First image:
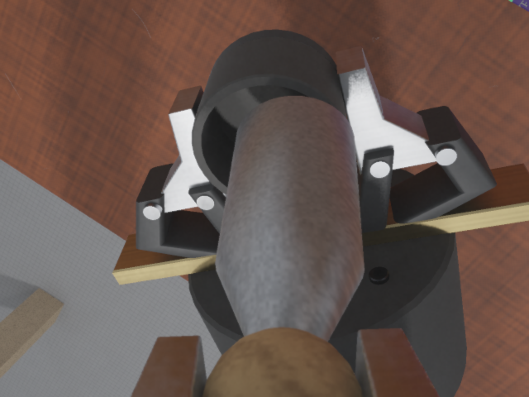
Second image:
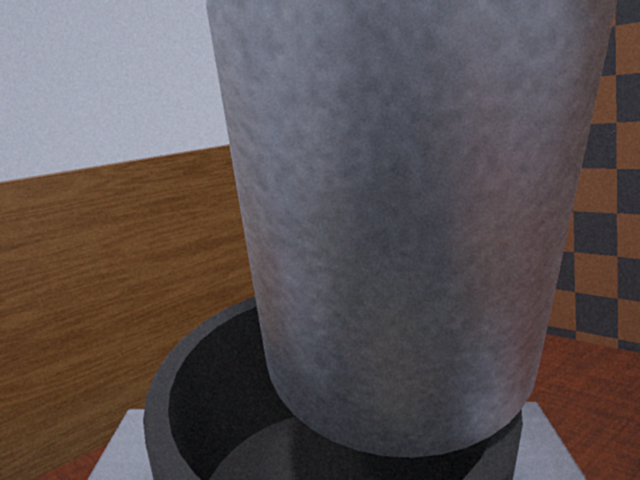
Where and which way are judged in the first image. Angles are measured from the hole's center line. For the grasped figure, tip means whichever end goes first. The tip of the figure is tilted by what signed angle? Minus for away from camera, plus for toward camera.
+8°

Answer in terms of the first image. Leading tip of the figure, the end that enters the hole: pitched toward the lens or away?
Toward the lens

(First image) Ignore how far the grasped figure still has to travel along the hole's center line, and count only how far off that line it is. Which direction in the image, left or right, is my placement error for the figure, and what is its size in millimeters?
Right, 5.4 mm

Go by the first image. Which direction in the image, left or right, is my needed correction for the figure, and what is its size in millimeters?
Left, 5.4 mm

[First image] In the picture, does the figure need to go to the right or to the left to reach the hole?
It needs to go to the left.

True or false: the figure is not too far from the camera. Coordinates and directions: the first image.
True

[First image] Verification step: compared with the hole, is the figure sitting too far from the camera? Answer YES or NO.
NO

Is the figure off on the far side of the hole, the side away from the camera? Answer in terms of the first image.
No
